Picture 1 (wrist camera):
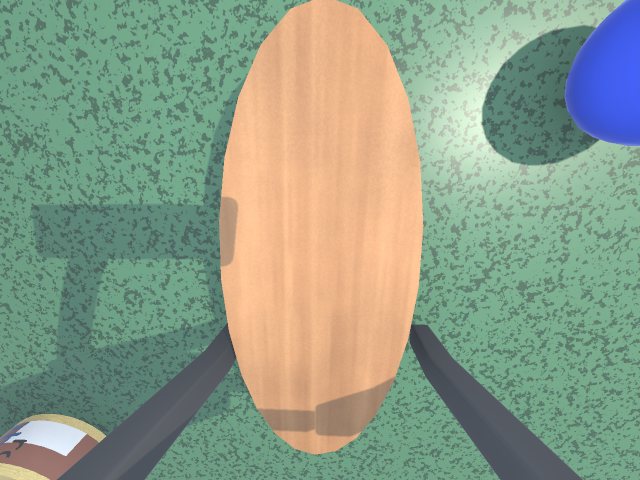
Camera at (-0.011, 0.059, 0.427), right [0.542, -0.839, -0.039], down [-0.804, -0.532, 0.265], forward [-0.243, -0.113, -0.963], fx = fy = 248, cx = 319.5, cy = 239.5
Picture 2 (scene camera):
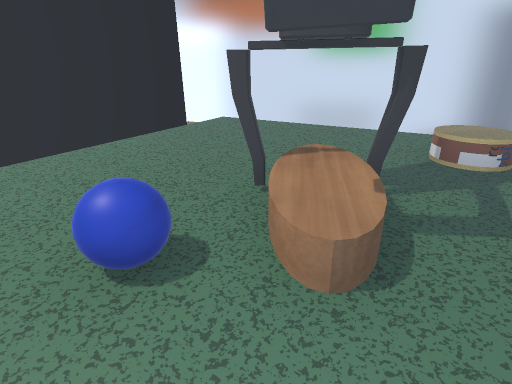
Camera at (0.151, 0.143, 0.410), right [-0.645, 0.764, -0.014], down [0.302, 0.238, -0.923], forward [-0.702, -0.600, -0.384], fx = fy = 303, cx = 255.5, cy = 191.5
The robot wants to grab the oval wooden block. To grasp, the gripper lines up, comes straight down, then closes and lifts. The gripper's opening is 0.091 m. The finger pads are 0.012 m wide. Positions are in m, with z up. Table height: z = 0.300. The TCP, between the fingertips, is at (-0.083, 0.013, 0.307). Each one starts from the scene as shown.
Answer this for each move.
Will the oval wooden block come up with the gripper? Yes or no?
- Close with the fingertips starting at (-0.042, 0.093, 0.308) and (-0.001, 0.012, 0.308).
Yes
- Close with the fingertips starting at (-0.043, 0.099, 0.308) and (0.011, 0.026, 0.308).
Yes
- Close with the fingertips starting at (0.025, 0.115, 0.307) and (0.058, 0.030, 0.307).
No
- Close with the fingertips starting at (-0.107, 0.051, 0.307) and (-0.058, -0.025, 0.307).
Yes
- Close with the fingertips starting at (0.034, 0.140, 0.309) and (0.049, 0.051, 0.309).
No
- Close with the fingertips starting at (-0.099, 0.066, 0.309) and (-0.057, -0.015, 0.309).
Yes
